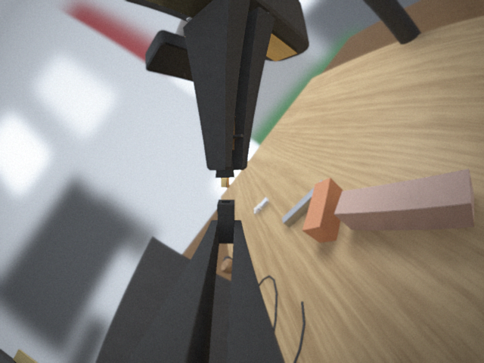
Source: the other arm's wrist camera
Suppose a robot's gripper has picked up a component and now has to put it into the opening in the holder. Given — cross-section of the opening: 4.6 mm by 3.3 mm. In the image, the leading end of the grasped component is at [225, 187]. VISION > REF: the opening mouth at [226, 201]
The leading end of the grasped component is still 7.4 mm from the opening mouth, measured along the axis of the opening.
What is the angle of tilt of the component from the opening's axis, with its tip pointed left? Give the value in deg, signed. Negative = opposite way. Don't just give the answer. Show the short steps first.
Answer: Tip at [225, 187]
10 mm back along its center line: [224, 168]
If it were straight, that would be at [224, 168]
The difference has a component of 0.1 px right
At about 1.96 px/mm, that's 0.1 / 1.96 = 0.1 mm
Its rear end leans asin(0.1 / 10) = 1° that way, so its tip points left
Answer: 1
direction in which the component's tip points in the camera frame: [0.01, 1.00, 0.02]
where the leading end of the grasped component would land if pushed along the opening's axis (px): [225, 201]
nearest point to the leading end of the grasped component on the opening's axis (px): [225, 188]
